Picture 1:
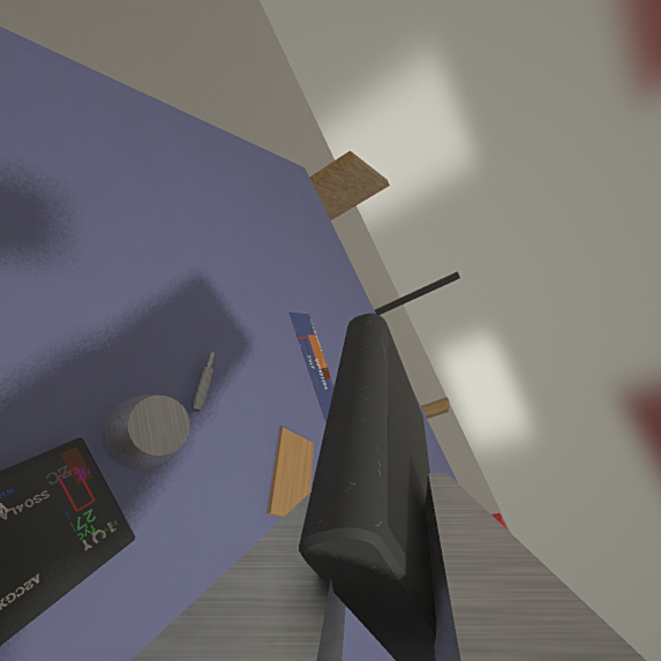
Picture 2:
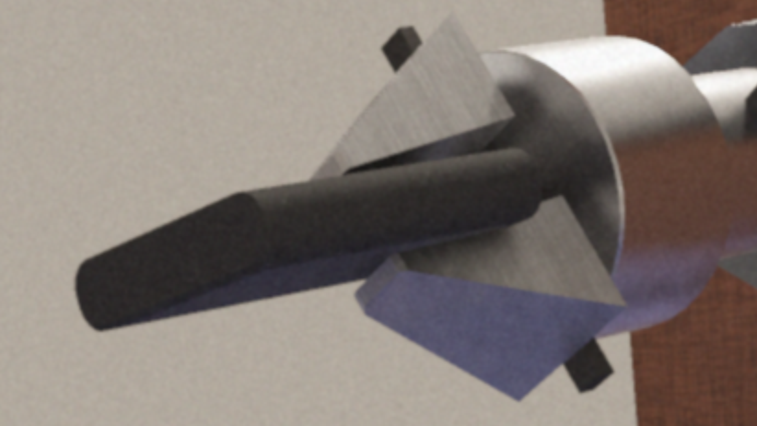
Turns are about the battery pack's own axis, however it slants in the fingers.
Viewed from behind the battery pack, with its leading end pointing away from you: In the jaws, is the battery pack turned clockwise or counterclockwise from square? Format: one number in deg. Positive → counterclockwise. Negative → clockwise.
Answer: 19
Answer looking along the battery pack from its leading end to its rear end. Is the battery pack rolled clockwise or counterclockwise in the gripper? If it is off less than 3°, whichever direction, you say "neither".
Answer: Clockwise
